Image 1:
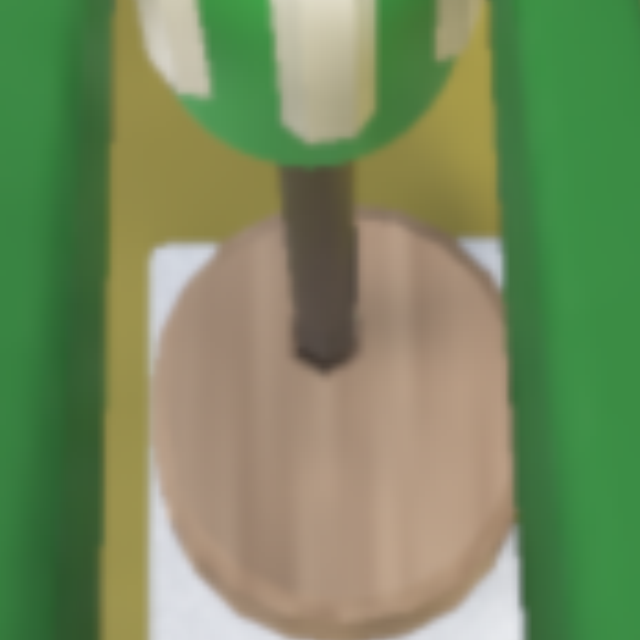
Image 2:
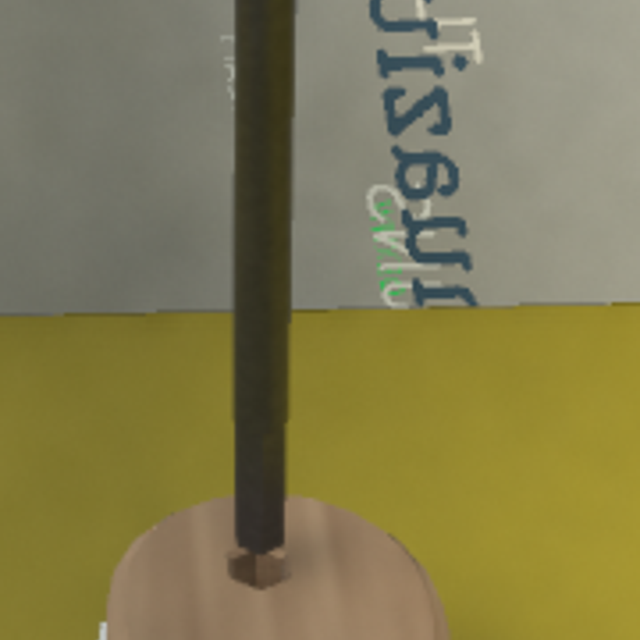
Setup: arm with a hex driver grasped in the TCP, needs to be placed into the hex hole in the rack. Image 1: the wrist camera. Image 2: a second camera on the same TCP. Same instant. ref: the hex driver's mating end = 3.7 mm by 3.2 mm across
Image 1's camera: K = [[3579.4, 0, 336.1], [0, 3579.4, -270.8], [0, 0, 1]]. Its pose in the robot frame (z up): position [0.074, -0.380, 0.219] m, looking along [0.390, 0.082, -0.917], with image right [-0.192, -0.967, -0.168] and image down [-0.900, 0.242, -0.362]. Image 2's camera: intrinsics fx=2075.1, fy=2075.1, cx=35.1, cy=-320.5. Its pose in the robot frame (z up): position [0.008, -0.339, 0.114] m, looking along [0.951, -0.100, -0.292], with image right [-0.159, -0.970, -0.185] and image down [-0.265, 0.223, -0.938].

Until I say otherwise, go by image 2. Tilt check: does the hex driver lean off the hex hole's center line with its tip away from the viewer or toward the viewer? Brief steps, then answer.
If it were straight, the hex driver would be seen about 50° from end-on
It's seen about 48° from end-on
Its back end leans 50 - 48 = 2° toward the viewer, so its tip points away from the viewer
Final answer: away
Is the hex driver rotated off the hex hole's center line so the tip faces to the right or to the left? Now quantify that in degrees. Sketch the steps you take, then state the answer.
Tip at (259, 538)
30 mm back along its center line: (263, 151)
If it were straight, that would be at (266, 142)
The difference has a component of 2.5 px to the left
At about 16.05 px/mm, that's 2.5 / 16.05 = 0.2 mm
Its back end leans asin(0.2 / 30) = 0° that way
Final answer: 0 degrees
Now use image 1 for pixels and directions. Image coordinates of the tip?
(326, 329)
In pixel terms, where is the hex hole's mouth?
(326, 337)
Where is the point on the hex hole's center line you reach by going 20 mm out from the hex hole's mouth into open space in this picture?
(325, 258)
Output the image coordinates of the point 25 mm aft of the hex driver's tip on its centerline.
(321, 242)
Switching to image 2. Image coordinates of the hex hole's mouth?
(258, 565)
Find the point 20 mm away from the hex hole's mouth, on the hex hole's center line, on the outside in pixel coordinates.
(263, 309)
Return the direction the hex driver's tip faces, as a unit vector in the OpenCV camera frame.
[0.03, 0.94, 0.33]
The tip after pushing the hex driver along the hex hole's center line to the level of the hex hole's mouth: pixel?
(258, 565)
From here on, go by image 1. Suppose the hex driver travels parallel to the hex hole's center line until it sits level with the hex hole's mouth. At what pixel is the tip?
(326, 337)
